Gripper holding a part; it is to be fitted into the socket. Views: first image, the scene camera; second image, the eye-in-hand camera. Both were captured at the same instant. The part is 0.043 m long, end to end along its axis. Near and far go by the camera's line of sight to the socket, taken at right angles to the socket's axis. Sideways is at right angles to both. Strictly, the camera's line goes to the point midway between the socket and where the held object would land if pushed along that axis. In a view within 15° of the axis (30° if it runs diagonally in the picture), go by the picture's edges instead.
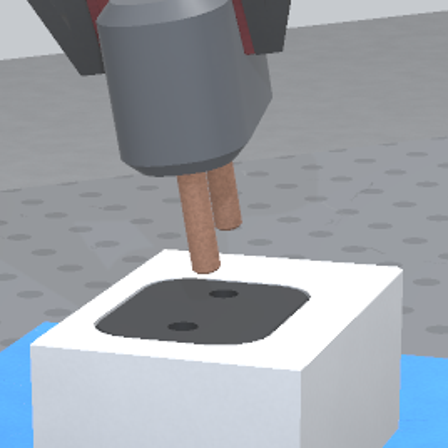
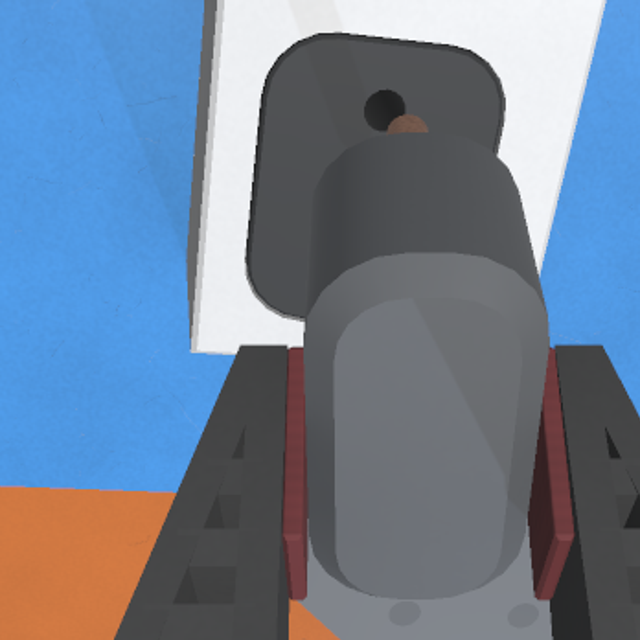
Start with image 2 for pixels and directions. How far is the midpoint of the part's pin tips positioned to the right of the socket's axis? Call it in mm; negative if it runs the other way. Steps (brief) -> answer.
Tip at (404, 213), socket at (372, 191)
Gap along the axis ≈ 9.7 mm
Pushed straight in, it lands at (390, 182)
Its miss has a component of 20.4 px right
Scale that way ≈ 8.63 px/mm
Offset = 20.4 / 8.63 = 2.4 mm
Answer: 2.4
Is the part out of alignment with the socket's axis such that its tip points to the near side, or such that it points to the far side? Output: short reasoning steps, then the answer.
Tip at (404, 213)
30 mm back along its center line: (416, 373)
If it were straight, that would be at (461, 342)
The difference has a component of 13.3 px to the far side
At about 9.52 px/mm, that's 13.3 / 9.52 = 1.4 mm
Its rear end leans asin(1.4 / 30) = 3° that way, so its tip points to the near side
Answer: near side
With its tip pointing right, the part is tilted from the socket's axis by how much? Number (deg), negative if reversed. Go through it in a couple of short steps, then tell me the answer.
Tip at (404, 213)
30 mm back along its center line: (416, 373)
If it were straight, that would be at (461, 342)
The difference has a component of 54.1 px left
At about 11.18 px/mm, that's 54.1 / 11.18 = 4.8 mm
Its rear end leans asin(4.8 / 30) = 9° that way, so its tip points right
Answer: 9
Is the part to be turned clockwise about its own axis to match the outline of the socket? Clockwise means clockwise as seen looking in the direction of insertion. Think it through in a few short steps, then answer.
Across its tip, its midline runs from (385, 213) to (423, 213)
Matched to the socket, that would run from (385, 211) to (423, 216)
So it's rolled about 8° counterclockwise
Answer: yes
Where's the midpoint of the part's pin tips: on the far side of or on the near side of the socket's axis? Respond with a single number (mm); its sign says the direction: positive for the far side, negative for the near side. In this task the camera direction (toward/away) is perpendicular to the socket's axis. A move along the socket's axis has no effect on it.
-0.1
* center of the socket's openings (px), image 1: (203, 309)
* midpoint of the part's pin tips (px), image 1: (218, 248)
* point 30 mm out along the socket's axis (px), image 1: (202, 118)
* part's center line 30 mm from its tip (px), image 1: (187, 59)
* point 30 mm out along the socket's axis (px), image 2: (418, 305)
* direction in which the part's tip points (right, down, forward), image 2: [0.00, -0.64, 0.77]
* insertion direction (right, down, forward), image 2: [-0.13, -0.55, 0.82]
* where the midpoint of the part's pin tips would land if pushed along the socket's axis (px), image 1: (218, 308)
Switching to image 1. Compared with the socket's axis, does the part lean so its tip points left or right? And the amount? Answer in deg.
right, 9°
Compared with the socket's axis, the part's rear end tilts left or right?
left
